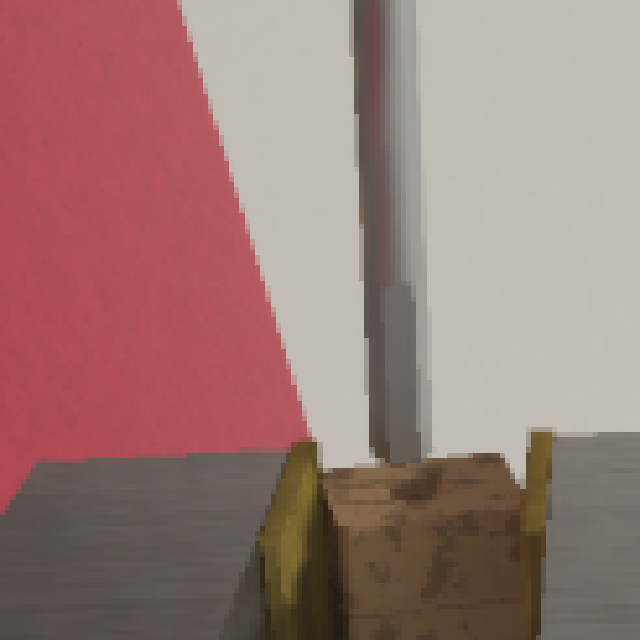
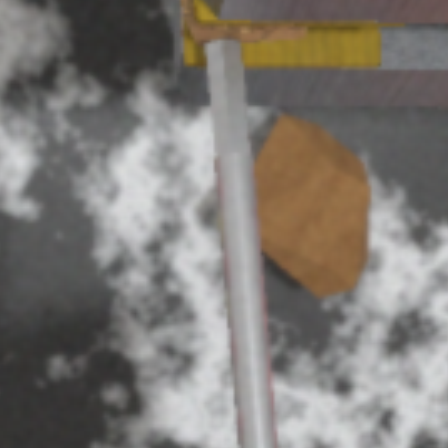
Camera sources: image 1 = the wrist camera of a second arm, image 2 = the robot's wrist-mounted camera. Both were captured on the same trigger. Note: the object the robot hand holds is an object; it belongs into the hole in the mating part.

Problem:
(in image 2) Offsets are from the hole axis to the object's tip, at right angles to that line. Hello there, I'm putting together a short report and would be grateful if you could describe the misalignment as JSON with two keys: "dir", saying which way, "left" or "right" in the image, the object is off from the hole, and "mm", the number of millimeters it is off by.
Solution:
{"dir": "left", "mm": 2.1}
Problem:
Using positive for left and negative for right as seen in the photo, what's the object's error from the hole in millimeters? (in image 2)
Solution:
+2.1 mm
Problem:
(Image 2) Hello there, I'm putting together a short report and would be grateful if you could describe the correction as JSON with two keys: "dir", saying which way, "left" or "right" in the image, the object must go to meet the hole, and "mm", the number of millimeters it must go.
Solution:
{"dir": "right", "mm": 2.1}
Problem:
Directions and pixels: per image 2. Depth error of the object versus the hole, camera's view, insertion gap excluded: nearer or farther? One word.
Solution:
farther
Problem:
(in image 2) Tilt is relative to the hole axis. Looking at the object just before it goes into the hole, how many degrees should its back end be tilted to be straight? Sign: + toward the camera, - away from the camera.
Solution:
-2°
